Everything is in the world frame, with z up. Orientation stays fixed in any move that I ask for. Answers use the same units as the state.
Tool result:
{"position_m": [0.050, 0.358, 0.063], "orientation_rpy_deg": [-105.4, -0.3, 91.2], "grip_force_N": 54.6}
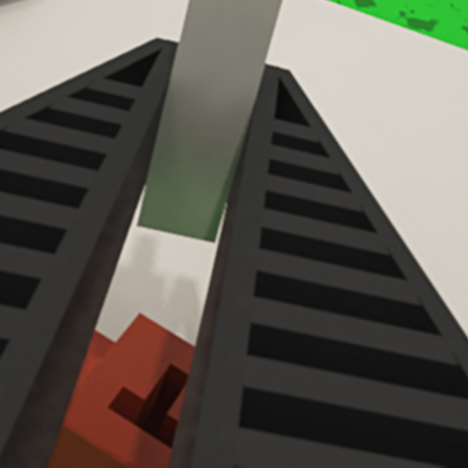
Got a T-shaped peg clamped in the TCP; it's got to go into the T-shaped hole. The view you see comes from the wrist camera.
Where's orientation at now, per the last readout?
[-105.4, -0.3, 91.2]

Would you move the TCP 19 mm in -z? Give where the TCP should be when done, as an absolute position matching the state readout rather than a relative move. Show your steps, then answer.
Now at [0.050, 0.358, 0.063]
Move by [0.000, 0.000, -0.019]
x: 0.050 + 0.000 = 0.050
y: 0.358 + 0.000 = 0.358
z: 0.063 - 0.019 = 0.044
Answer: [0.050, 0.358, 0.044]
